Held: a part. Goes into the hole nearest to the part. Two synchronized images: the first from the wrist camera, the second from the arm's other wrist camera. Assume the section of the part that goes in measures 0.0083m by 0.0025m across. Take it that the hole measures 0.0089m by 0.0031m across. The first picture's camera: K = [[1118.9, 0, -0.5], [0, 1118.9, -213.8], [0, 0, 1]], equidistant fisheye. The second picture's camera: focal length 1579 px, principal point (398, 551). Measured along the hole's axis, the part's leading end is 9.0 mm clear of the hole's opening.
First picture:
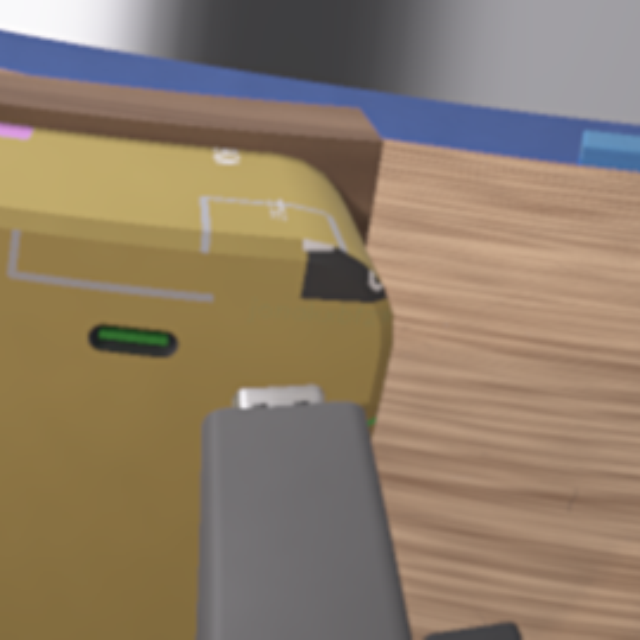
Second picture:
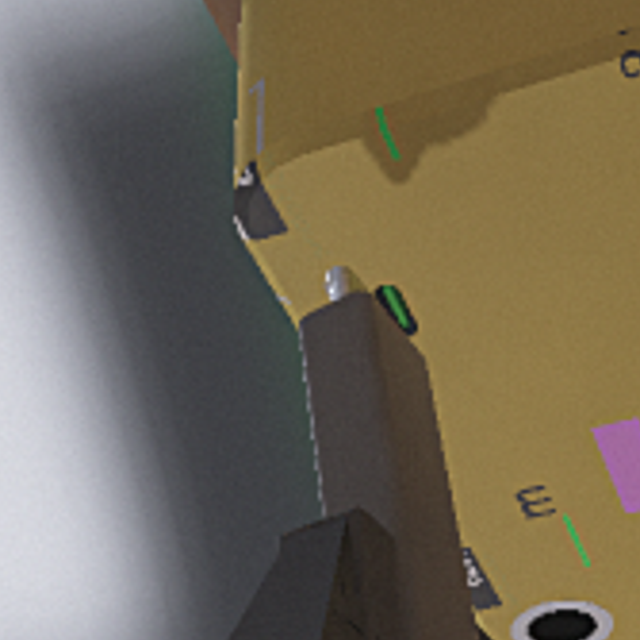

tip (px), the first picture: (278, 397)
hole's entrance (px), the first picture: (133, 341)
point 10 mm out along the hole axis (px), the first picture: (128, 386)
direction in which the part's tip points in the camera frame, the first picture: [0.17, -0.04, 0.99]
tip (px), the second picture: (354, 290)
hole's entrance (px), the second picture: (395, 311)
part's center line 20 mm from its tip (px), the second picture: (379, 441)
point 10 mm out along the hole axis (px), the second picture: (398, 380)
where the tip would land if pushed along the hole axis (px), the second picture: (353, 226)
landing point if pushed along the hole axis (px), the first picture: (271, 356)
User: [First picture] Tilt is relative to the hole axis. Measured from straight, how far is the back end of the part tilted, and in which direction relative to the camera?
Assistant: 5.8°, away from the camera
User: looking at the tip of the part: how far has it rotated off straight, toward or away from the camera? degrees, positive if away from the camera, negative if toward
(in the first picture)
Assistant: -5.8°
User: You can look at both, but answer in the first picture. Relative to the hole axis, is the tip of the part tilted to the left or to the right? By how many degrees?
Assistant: 1.4° right
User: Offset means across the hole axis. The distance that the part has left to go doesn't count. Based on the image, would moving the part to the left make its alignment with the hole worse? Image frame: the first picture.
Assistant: No
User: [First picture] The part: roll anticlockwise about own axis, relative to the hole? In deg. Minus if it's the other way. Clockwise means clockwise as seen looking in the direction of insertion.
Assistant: 9.2
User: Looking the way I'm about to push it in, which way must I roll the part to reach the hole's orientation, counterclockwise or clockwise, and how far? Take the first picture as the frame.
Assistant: Clockwise, 9.2°.
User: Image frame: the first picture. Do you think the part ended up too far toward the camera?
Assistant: No
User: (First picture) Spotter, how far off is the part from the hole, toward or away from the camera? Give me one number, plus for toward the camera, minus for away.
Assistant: -2.7 mm
